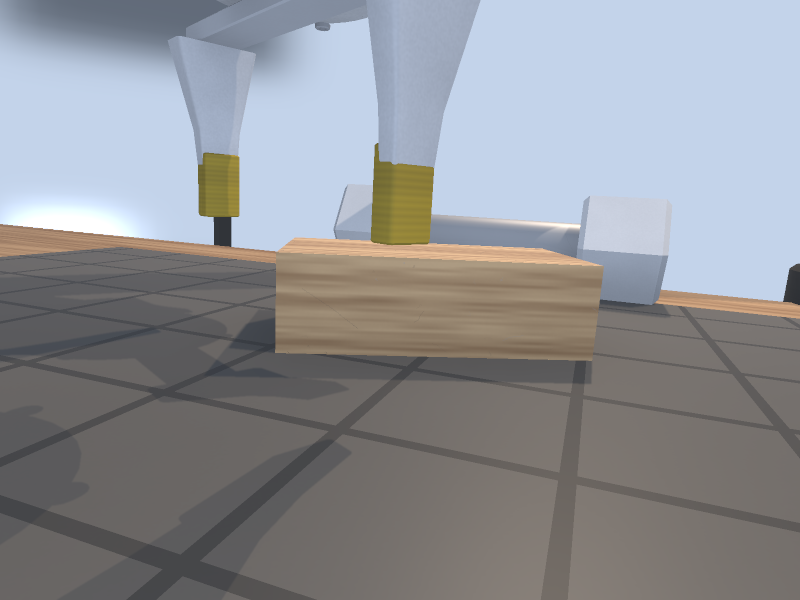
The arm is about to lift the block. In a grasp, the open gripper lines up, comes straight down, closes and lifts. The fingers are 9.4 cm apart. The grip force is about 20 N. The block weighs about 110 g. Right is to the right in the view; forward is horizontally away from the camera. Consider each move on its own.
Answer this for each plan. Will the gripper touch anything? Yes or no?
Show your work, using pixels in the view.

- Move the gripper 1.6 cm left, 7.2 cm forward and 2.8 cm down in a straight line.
Path of the gripper's tip: [289, 226] to [285, 279]
Height above the table: 3.9 cm to 1.1 cm
After 3.3 cm, a finger hits the block at [384, 256].
Answer: Yes

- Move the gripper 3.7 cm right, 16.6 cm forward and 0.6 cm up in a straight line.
Path of the gripper's tip: [289, 226] to [405, 205]
Height above the table: 3.9 cm to 4.5 cm
After 13.1 cm, a finger hits the dumbbell at [342, 203].
Answer: Yes
